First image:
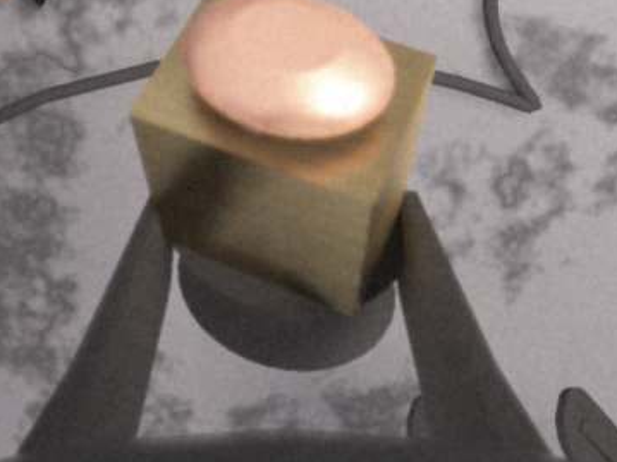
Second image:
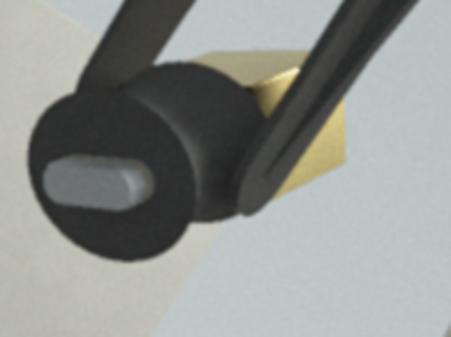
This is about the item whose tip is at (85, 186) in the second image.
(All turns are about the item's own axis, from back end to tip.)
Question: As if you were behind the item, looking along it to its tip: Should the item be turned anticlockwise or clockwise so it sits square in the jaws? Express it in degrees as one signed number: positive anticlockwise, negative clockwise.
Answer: 23
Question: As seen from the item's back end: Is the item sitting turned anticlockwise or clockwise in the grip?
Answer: Clockwise
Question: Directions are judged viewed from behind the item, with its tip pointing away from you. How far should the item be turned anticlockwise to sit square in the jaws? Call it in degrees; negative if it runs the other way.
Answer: 23
